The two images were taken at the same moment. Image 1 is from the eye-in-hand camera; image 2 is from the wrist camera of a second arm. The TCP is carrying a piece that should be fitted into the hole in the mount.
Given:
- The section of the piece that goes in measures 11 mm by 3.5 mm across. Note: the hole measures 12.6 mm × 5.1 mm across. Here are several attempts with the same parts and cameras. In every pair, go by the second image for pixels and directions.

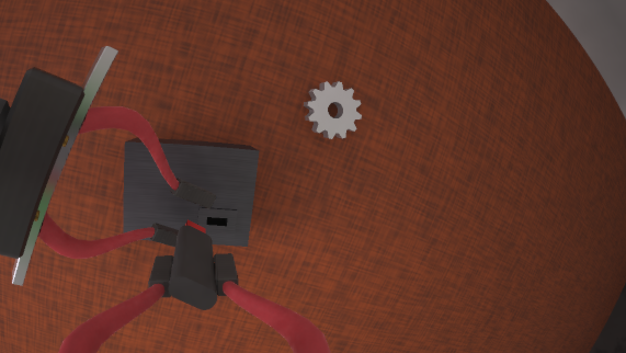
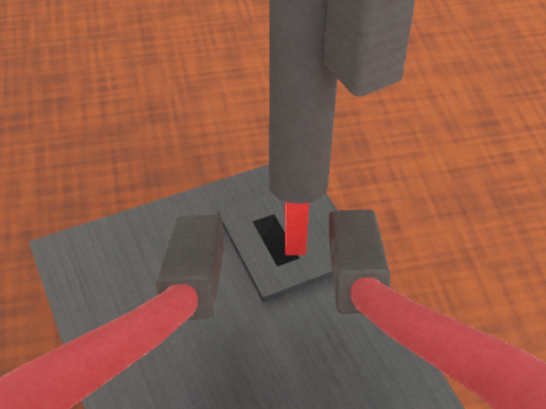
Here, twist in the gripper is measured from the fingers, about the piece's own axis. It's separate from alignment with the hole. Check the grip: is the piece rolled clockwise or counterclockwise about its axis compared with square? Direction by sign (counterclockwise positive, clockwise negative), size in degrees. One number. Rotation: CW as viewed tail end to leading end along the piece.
-30
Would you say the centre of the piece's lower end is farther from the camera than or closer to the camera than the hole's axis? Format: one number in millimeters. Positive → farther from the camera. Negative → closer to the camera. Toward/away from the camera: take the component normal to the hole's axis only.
-13.1
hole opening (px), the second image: (275, 239)

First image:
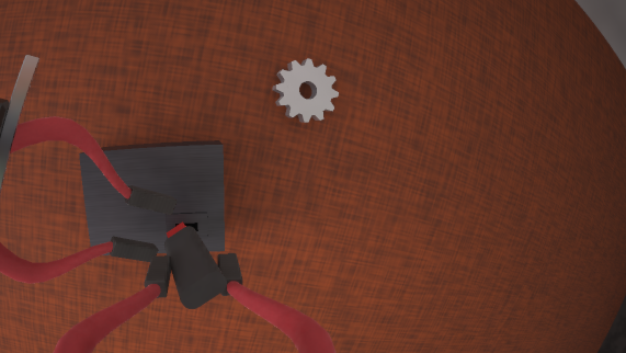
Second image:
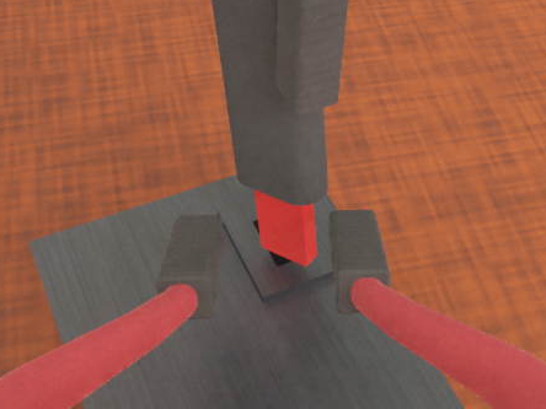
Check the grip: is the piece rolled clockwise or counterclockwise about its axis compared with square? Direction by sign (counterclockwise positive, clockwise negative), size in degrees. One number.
30
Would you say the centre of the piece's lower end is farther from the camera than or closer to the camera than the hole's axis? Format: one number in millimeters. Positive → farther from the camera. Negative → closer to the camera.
-5.2
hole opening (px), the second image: (275, 239)

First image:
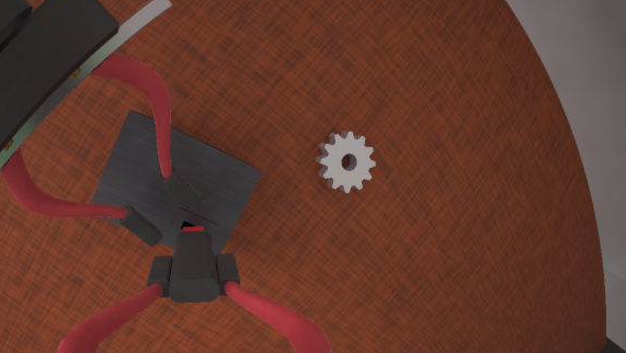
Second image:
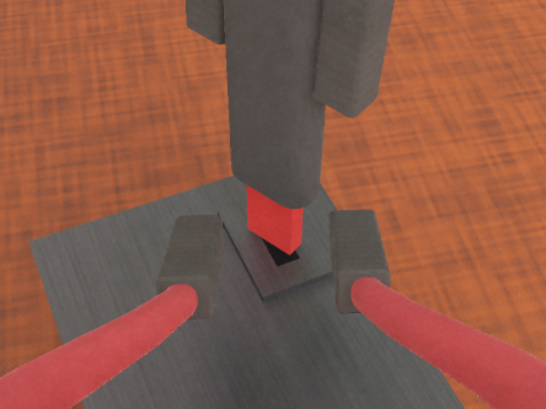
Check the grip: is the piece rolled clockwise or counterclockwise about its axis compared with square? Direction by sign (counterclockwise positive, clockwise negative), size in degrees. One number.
0
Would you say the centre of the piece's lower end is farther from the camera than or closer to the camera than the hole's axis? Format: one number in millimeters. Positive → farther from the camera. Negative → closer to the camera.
0.6
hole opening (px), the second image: (275, 239)

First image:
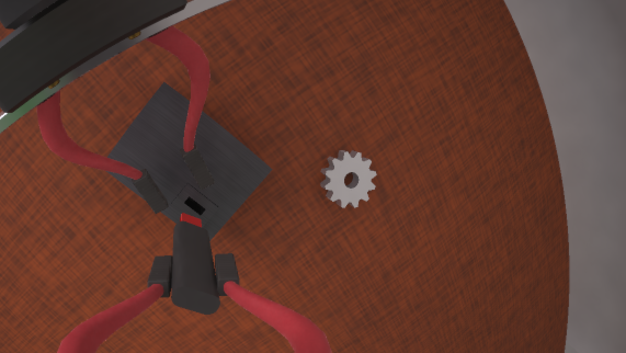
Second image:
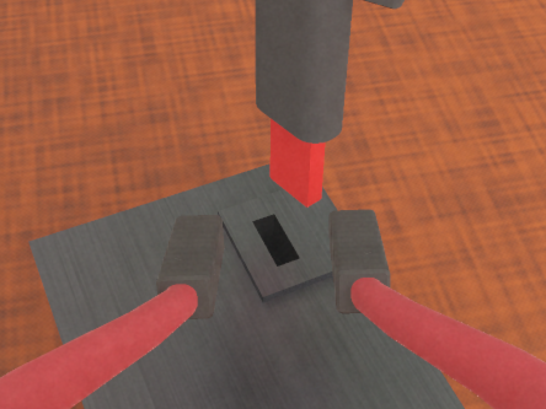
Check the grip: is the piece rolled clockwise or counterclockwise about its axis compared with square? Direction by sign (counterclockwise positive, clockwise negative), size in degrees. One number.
-25
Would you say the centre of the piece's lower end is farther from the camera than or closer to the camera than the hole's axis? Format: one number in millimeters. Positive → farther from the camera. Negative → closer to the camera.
2.1
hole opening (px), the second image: (275, 239)

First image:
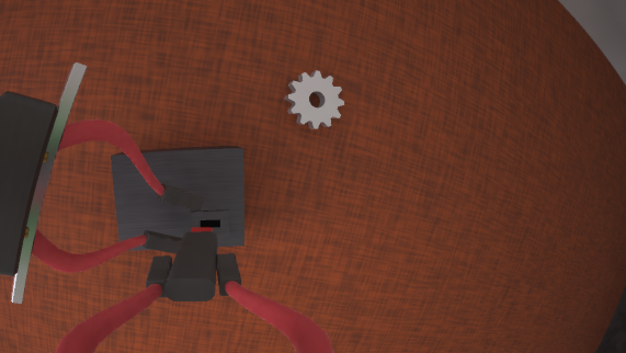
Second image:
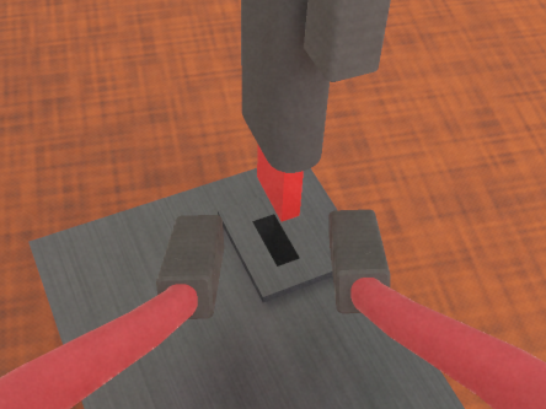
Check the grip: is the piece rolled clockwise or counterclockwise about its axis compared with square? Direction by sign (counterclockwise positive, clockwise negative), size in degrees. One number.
0
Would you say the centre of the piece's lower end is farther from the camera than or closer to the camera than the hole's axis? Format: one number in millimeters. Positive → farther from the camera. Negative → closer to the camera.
-5.5
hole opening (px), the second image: (275, 239)
